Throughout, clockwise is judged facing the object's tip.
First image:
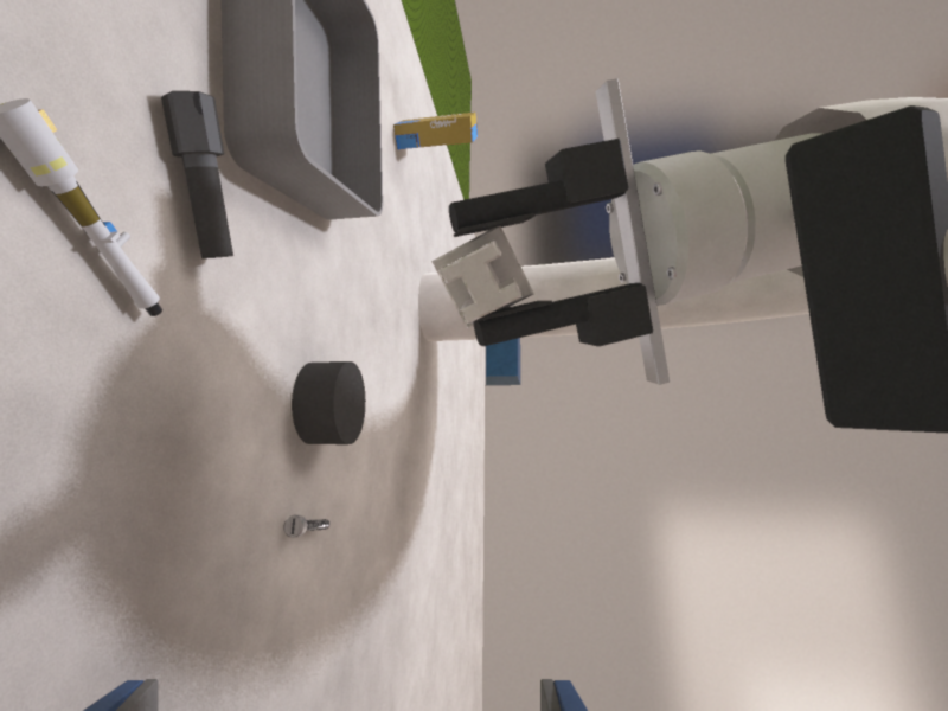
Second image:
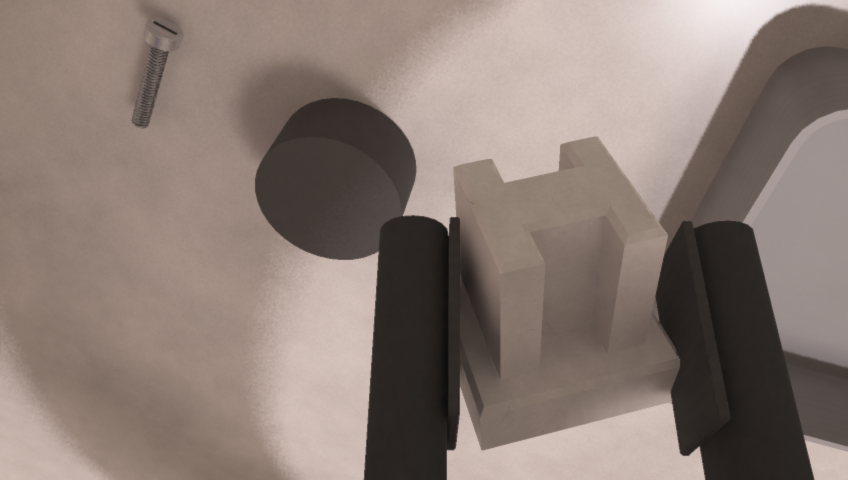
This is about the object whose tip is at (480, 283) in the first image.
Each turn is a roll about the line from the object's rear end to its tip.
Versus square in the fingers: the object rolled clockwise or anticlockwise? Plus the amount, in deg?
Anticlockwise, 15 degrees
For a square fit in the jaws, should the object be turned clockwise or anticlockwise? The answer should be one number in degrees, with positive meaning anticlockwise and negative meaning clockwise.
-15
